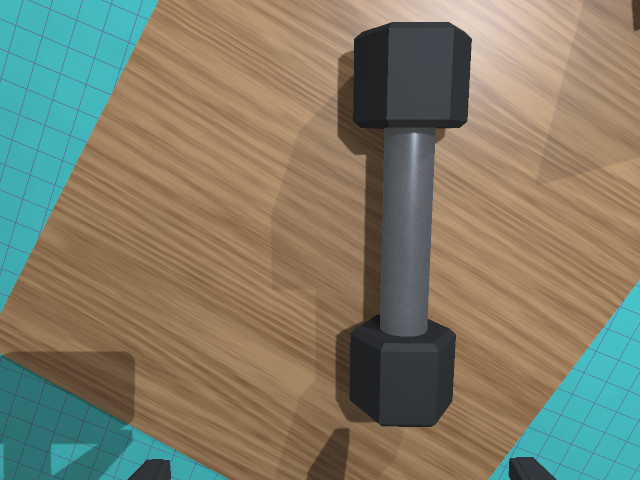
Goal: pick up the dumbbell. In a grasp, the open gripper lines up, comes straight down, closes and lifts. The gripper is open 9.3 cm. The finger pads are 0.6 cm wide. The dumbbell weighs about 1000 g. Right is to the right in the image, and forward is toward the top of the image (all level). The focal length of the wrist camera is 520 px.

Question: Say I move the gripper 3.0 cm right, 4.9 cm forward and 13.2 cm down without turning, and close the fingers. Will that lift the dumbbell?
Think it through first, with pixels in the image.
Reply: Open fingertips: (302, 221) and (487, 218)
Their height above the table: 1.5 cm
Way in: clear.
The fingers overlap it by 2.0 cm from their tips.
Width at the pads: 2.4 cm
Once gripped, the pads press on it head-on.
Weight: about 1000 g
Center of mass: (406, 231), 0.5 cm horizontally from the middle of where it's gripped
The pads can hold that.
Answer: Yes

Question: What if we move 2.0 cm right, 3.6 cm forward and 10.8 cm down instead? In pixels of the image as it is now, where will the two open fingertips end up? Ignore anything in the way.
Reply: (279, 256) and (479, 252)

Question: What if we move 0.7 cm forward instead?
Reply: (169, 445) and (510, 443)
